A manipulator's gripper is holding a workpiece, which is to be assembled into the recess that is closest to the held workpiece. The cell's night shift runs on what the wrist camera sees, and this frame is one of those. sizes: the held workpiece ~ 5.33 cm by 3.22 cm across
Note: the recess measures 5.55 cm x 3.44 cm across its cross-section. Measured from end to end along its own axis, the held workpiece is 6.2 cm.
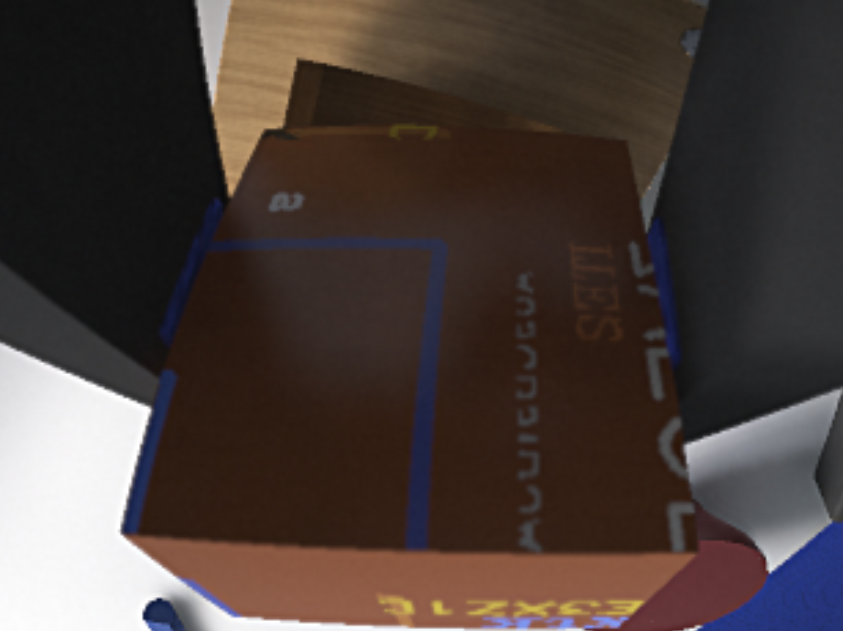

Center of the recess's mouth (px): [437, 192]
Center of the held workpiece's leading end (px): [441, 208]
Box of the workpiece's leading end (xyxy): [264, 128, 626, 284]
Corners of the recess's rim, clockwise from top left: [297, 57], [631, 156], [551, 309], [264, 239]
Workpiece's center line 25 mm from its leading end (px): [428, 327]
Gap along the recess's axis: 5.0 mm
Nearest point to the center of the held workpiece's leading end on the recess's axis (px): [435, 205]
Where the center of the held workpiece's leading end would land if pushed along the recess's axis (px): [443, 194]
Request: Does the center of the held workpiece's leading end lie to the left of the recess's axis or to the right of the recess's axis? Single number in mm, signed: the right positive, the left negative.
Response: +1.1
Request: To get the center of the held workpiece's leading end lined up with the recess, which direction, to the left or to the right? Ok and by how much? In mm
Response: 1.1 mm left
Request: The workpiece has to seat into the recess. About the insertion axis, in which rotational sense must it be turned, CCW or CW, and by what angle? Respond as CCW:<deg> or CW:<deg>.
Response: CW:15.7
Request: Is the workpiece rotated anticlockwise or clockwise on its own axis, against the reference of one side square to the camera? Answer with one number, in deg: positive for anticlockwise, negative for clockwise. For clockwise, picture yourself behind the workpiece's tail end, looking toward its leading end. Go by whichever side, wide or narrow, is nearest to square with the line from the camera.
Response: +5.2
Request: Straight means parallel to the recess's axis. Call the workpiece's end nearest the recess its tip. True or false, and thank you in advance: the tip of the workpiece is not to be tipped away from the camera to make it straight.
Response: False
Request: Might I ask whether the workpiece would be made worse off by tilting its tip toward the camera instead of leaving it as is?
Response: Yes
